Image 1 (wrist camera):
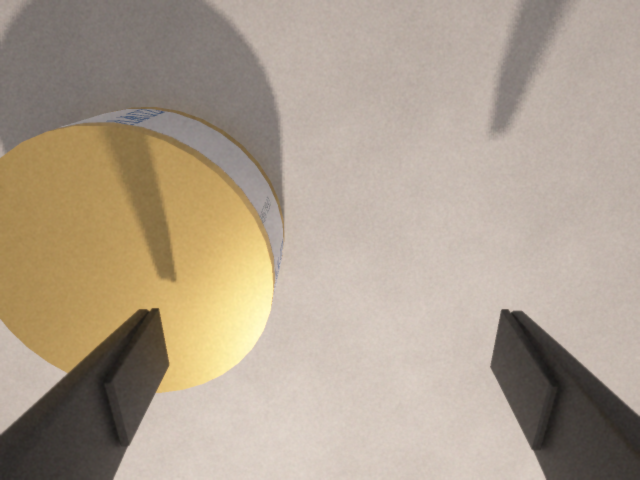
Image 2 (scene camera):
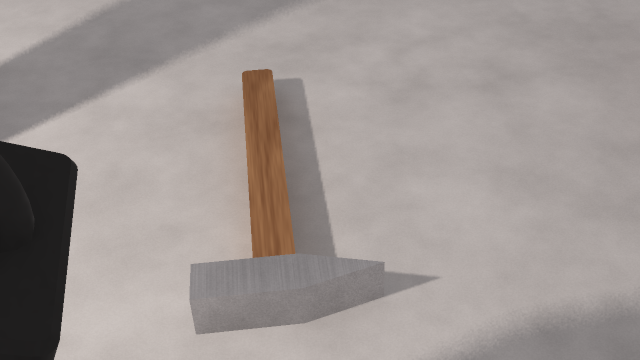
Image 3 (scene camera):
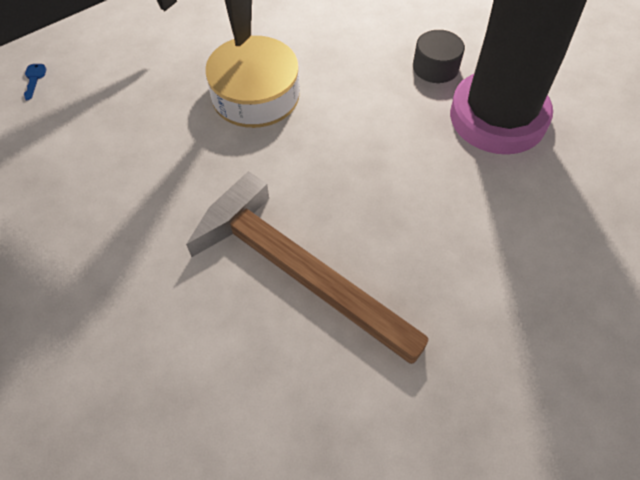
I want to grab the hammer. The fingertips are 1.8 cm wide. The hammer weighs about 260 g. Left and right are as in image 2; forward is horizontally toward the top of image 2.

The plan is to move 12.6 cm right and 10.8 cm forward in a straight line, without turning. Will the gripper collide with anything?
No.
